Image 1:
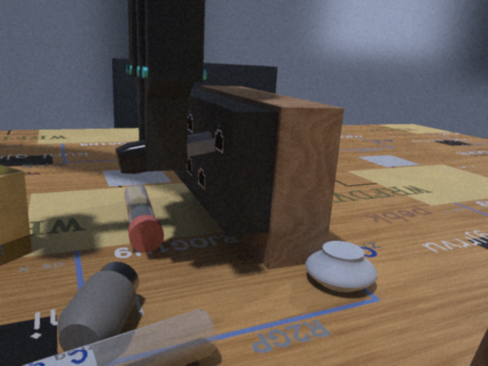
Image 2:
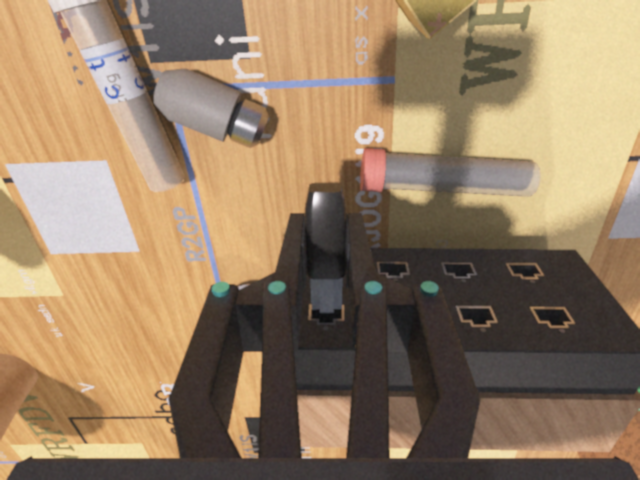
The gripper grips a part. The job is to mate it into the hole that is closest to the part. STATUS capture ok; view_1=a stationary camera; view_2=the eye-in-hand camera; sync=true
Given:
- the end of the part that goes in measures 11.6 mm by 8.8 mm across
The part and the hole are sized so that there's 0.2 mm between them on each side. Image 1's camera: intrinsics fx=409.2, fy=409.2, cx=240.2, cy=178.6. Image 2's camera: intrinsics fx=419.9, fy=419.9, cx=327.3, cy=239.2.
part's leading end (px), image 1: (211, 142)
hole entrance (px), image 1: (218, 142)
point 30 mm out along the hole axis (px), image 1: (160, 143)
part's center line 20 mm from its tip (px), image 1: (173, 150)
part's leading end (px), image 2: (326, 304)
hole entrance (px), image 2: (326, 312)
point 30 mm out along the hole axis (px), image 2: (326, 249)
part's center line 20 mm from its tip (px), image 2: (326, 258)
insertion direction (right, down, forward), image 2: [0.00, 0.83, 0.56]
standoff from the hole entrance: 4 mm
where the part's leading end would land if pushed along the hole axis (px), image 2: (326, 312)
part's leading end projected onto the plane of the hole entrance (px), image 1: (218, 142)
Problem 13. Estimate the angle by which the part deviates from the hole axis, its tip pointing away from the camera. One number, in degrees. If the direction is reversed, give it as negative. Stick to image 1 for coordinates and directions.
-1
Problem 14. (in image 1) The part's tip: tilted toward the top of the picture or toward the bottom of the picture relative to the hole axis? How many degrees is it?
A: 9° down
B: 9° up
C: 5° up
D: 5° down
B
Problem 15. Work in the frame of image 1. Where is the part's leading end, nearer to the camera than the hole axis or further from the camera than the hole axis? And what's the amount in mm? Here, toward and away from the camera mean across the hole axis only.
0 mm
